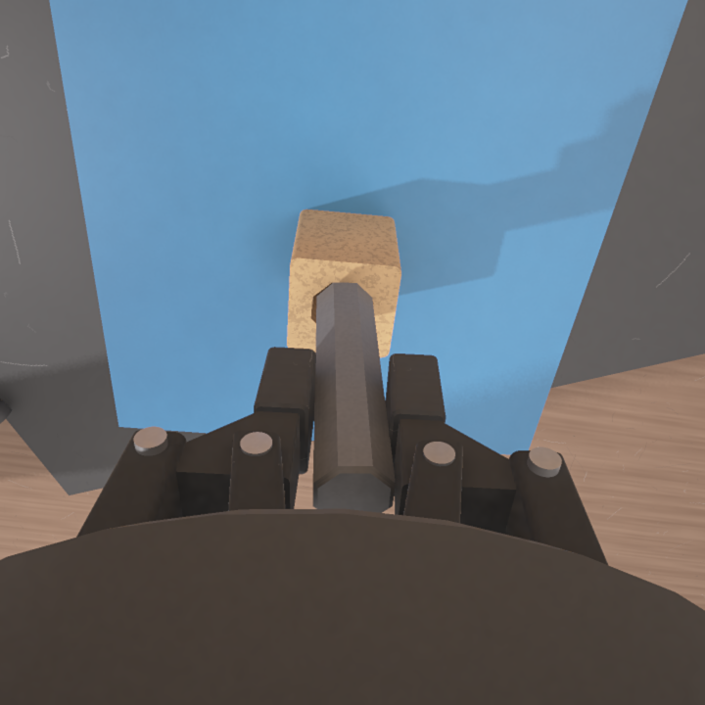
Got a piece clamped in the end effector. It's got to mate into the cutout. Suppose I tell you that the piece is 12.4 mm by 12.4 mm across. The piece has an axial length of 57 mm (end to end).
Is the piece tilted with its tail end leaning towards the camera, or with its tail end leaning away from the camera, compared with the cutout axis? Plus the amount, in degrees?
away, 1°

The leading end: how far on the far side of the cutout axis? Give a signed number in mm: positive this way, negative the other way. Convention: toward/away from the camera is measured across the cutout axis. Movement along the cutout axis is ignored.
-3.7
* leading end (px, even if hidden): (344, 305)
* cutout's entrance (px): (342, 310)
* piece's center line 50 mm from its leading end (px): (352, 466)
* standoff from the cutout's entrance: 3.7 mm
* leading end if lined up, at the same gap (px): (341, 318)
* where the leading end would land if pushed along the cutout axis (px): (344, 296)
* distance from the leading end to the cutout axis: 3.7 mm
